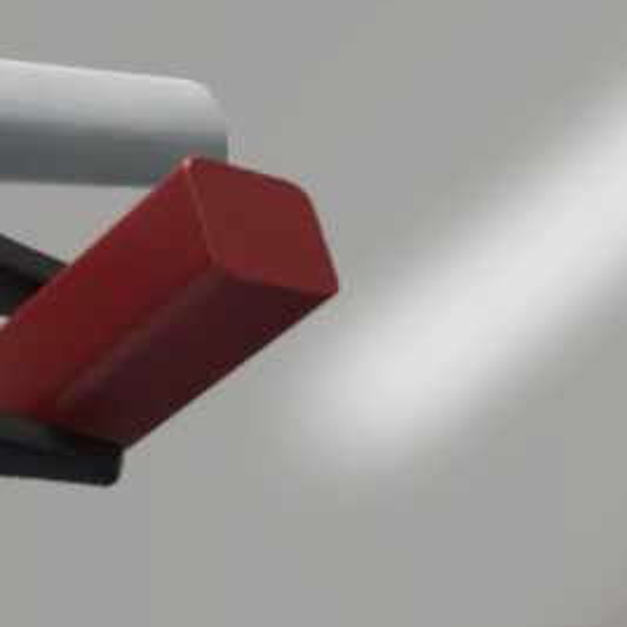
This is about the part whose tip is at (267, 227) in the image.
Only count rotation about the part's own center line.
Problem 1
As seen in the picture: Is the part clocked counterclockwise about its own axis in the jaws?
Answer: Yes
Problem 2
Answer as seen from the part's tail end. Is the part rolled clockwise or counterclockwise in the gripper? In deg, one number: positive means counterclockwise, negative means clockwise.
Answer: -27
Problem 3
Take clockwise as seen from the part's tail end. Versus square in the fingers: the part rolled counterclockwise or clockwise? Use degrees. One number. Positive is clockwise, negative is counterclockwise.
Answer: 27
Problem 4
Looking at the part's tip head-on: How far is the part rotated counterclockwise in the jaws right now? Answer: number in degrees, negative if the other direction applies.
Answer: 27
